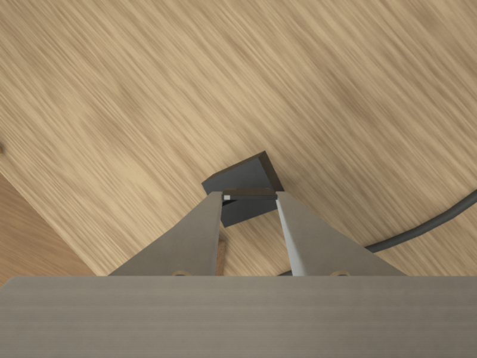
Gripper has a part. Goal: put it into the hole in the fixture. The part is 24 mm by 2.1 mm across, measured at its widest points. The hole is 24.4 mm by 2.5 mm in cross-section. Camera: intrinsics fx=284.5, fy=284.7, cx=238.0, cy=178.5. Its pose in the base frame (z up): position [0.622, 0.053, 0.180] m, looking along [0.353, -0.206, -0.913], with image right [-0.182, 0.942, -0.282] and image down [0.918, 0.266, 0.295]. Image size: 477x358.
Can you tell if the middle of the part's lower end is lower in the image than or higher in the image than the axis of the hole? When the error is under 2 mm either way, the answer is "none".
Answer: Higher
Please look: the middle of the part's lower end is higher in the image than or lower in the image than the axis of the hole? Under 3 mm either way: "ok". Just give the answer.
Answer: Higher
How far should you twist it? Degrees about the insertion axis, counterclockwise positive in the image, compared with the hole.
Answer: +26
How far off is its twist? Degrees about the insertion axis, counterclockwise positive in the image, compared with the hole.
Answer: -26
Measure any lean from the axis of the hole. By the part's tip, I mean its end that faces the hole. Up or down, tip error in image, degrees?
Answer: Down 14°
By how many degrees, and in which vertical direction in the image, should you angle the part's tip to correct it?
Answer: 14° up
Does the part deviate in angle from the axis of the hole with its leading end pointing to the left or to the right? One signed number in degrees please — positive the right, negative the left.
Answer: -16
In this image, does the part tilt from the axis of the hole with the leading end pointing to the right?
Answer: No
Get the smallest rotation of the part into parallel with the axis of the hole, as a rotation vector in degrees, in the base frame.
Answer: [13, 17, 0]
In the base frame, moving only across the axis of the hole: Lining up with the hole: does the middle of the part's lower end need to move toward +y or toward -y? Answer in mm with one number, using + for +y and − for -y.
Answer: -8.9
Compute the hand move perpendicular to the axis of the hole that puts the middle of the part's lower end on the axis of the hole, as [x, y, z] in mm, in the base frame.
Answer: [15.3, -8.9, 0.0]
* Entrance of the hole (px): [236, 198]
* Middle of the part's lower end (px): [247, 189]
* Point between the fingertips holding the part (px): [249, 194]
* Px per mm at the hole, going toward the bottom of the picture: 1.5
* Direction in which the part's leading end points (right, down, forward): [0.00, -0.06, 1.00]
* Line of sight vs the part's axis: 6 degrees
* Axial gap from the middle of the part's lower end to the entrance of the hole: 18.3 mm
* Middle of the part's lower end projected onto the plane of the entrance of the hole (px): [255, 179]
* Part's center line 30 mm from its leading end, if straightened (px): [230, 212]
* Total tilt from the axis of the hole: 22 degrees
